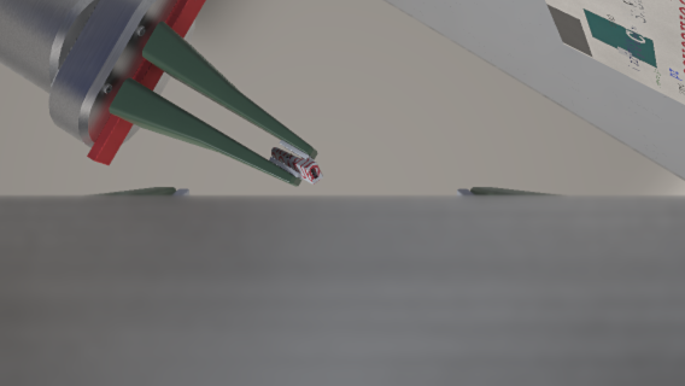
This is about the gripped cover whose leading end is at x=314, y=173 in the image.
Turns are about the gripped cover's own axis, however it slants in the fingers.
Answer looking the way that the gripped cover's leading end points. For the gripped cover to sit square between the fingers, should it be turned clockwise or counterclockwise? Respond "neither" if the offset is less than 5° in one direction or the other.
clockwise
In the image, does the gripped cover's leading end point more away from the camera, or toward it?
toward
